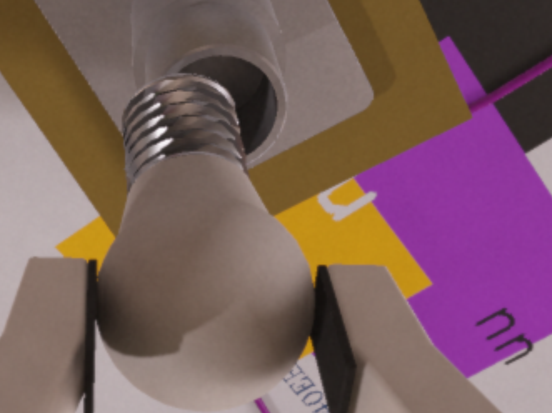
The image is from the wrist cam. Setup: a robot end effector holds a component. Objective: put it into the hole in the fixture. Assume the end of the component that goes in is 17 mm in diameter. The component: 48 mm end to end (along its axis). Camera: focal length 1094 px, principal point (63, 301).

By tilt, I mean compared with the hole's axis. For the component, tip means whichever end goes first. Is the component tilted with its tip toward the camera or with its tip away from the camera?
It's tilted 18° with its tip toward the camera.
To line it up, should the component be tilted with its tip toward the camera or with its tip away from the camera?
Tilt it 18° with its tip away from the camera.
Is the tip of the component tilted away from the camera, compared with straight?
No
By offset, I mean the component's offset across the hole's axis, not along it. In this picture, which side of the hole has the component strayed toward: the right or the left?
It has strayed toward the left.
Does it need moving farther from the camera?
Yes.
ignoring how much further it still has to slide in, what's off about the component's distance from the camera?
it's too close
